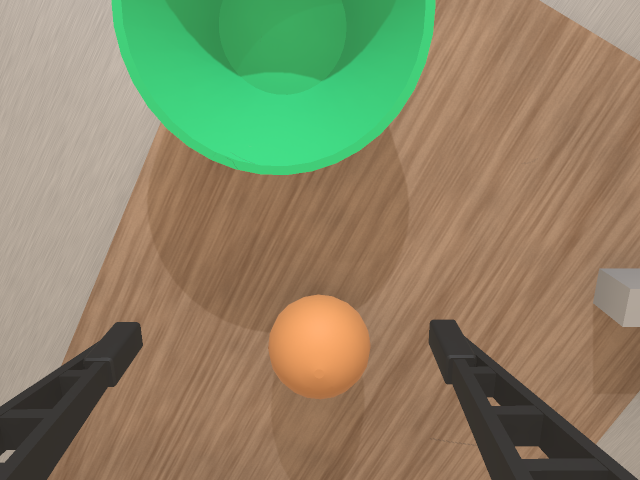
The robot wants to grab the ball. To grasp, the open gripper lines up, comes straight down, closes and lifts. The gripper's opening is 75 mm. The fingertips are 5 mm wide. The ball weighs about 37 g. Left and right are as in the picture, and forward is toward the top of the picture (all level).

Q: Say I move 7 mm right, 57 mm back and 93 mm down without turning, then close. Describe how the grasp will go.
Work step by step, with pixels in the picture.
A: Open fingertips: (236, 347) and (394, 346)
Their height above the table: 30 mm
Way in: clear.
The fingers overlap it by 20 mm from their tips.
Width at the pads: 47 mm
Once gripped, the pads press on it about 10° from head-on.
Weight: about 37 g
Center of mass: (319, 345), 2 mm horizontally from the middle of where it's gripped
The pads can hold that.
Answer: It's held firmly, and lifts cleanly.

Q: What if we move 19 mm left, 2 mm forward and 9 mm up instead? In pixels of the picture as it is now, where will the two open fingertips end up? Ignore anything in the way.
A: (49, 344) and (356, 342)

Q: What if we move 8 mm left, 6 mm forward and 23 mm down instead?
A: (141, 281) and (389, 279)

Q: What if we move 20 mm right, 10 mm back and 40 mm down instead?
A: (243, 305) and (461, 303)
